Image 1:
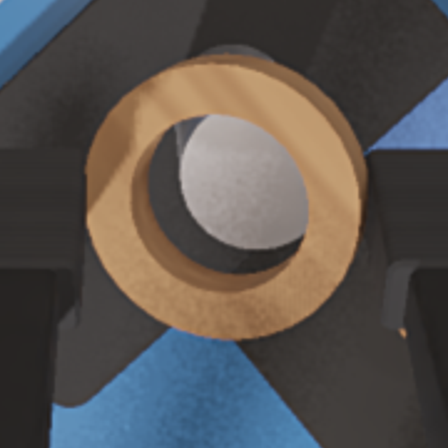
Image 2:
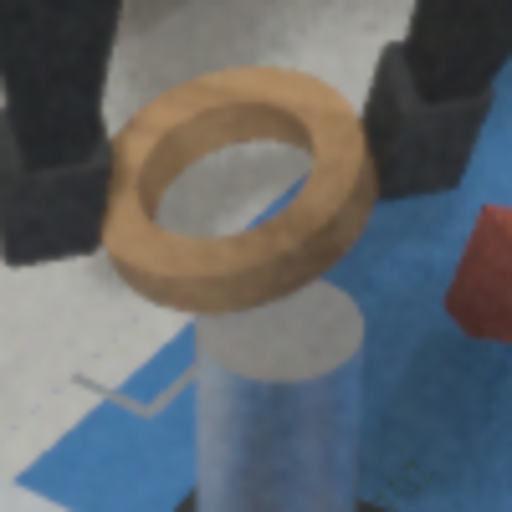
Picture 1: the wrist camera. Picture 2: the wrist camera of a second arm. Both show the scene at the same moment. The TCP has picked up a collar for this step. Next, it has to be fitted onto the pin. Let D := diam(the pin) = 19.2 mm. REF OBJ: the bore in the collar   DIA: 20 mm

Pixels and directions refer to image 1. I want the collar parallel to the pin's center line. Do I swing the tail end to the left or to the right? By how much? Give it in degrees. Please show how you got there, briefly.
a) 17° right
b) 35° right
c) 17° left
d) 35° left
Leading end at [232, 190]
10 mm back along its center line: [208, 214]
If it were straight, that would be at [237, 209]
The difference has a component of 28.7 px to the left
At about 9.46 px/mm, that's 28.7 / 9.46 = 3.0 mm
Its tail end leans asin(3.0 / 10) = 17° that way, so its leading end points to the right
So: a
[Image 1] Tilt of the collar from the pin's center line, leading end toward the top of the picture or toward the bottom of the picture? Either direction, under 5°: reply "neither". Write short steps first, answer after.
Leading end at [232, 190]
10 mm back along its center line: [208, 214]
If it were straight, that would be at [237, 209]
The difference has a component of 5.6 px toward the bottom of the picture
At about 9.23 px/mm, that's 5.6 / 9.23 = 0.6 mm
Its tail end leans asin(0.6 / 10) = 3° that way, so its leading end points toward the top of the picture
So: neither
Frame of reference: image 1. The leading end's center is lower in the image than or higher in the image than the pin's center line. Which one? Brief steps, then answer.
Leading end at [232, 190], pin at [258, 174]
Gap along the axis ≈ 16.8 mm
Pushed straight on, it lands at [225, 161]
Its miss has a component of 12.5 px toward the top of the picture
Scale that way ≈ 7.92 px/mm
Offset = 12.5 / 7.92 = 1.6 mm
So: higher
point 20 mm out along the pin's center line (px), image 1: [271, 209]
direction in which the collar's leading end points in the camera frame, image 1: [0.30, -0.26, 0.92]
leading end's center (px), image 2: [241, 207]
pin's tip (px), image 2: [279, 325]
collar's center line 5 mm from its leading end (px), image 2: [228, 177]
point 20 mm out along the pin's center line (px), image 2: [281, 186]
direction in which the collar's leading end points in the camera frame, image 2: [0.23, 0.65, 0.73]
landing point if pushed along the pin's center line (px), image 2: [241, 323]
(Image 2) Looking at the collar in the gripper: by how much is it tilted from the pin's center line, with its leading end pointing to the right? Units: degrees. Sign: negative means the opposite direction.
16
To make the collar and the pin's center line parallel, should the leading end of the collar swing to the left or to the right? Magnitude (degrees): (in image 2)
left, 16°
